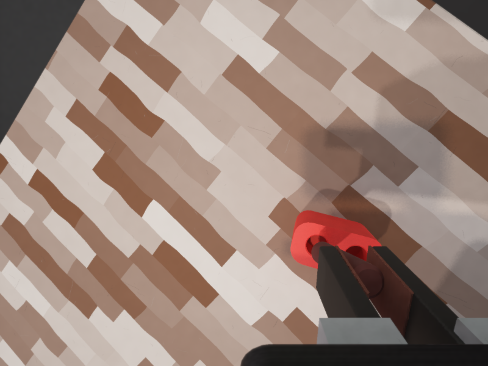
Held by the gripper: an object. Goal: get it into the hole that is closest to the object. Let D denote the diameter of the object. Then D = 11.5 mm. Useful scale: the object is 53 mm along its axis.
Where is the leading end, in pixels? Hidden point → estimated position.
(321, 252)
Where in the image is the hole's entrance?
(317, 246)
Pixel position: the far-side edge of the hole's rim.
(318, 256)
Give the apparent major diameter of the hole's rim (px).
23
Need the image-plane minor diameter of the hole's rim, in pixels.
21
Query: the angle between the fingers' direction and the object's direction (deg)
20
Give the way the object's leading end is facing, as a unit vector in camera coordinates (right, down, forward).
[0.00, 0.07, 1.00]
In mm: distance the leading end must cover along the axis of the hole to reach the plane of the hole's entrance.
10.9 mm
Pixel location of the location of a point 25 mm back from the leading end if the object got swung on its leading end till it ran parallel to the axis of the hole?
(325, 271)
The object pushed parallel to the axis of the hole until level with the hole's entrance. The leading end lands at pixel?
(320, 246)
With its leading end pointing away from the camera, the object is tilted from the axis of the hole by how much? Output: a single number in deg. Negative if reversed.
7
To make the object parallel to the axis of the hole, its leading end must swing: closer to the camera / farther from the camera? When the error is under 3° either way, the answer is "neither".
Closer
